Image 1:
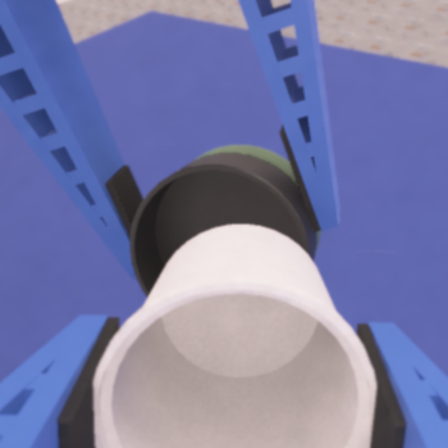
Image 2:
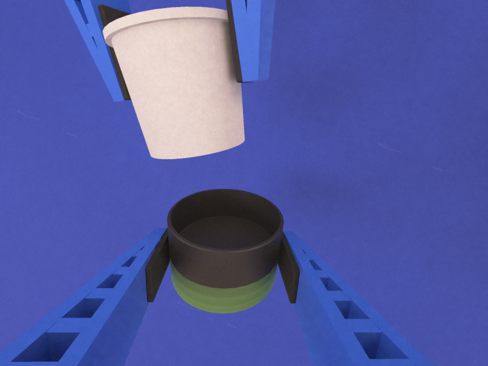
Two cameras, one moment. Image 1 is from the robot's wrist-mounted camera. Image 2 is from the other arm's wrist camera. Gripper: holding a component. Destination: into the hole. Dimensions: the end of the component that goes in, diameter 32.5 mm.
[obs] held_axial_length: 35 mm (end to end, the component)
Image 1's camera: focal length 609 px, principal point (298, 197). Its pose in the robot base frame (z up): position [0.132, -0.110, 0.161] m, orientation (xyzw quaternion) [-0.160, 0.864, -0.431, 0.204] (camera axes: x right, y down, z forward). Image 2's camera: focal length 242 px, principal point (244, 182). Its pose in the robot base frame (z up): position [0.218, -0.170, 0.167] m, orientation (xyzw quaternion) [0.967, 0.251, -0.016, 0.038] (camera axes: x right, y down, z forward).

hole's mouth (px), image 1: (217, 255)
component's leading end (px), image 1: (241, 304)
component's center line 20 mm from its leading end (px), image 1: (238, 358)
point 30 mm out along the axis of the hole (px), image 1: (175, 310)
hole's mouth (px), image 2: (226, 213)
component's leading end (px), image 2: (198, 145)
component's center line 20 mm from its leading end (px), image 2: (186, 84)
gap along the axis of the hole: 2.5 cm
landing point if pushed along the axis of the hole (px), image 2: (199, 207)
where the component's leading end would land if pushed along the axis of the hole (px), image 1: (265, 259)
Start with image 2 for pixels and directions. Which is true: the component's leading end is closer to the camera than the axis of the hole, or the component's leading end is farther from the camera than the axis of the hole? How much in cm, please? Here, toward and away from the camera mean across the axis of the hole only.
0.4 cm farther
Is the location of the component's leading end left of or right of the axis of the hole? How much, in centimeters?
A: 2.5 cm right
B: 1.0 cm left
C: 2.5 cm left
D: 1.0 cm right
B
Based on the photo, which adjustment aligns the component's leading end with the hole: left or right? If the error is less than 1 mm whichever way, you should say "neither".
right
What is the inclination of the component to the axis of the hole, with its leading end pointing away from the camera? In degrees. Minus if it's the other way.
-5
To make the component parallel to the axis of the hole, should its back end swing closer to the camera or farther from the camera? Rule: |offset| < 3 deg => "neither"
closer
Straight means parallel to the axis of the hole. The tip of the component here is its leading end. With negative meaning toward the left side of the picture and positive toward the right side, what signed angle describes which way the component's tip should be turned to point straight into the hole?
-11°
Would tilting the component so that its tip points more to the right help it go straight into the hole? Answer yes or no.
no
